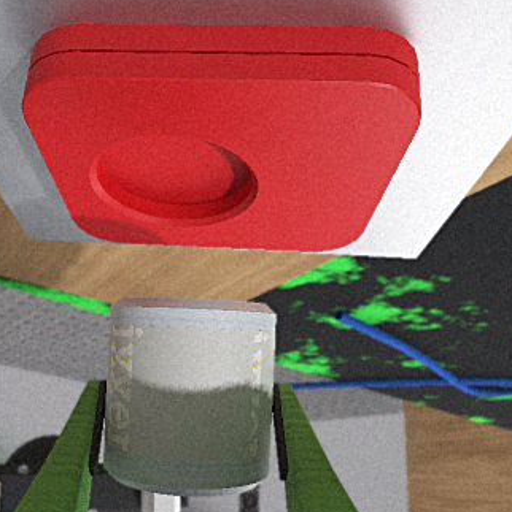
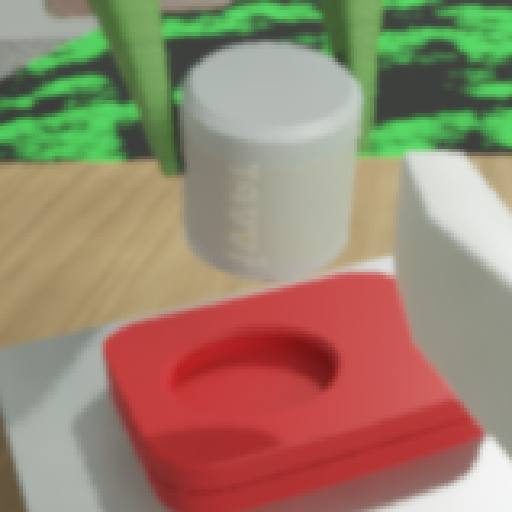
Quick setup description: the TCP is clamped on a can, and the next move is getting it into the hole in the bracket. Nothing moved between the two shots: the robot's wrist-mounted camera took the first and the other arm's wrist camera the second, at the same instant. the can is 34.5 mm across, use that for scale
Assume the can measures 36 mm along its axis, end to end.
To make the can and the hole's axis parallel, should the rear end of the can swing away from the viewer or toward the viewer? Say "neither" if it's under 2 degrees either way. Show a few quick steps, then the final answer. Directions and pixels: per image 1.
If it were straight, the can would be seen about 70° from end-on
It's seen about 88° from end-on
Its rear end leans 88 - 70 = 18° away from the viewer, so its leading end points toward the viewer
Final answer: toward

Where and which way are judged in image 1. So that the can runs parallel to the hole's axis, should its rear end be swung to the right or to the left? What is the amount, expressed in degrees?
left, 3 degrees

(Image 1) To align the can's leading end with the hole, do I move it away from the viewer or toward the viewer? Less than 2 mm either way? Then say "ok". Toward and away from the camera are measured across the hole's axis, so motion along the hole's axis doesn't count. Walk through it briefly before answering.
Image 1: leading end at (192,301), hole at (173,187)
Image 2: leading end at (264,232), hole at (251,368)
Let g be the gap along the axis, d the offset away from image 1's camera, and s the offset to the right in image 1
s ≈ 6.5 mm
In image 1 it looks 23.0 mm out along the axis: 0.85 g + 0.52 d - 0.01 s = 23.0
In image 2 it looks 27.7 mm out along the axis: 0.87 g - 0.49 d + 0.1 s = 27.7
Solving: g = 29.2 mm, d = -3.4 mm
Final answer: away
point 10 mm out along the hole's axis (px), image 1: (169,225)
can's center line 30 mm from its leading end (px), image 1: (186,444)
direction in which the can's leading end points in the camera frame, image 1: [0.04, -1.00, 0.01]
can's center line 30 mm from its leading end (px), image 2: (270,110)
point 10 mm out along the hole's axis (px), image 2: (247,327)
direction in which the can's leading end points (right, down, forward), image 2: [-0.02, 0.79, 0.61]
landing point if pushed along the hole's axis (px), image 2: (276,354)
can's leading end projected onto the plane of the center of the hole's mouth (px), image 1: (202,181)

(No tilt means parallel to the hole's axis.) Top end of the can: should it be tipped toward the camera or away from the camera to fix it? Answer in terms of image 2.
away

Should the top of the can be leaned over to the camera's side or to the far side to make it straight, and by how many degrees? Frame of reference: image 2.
To the far side, 17 degrees.
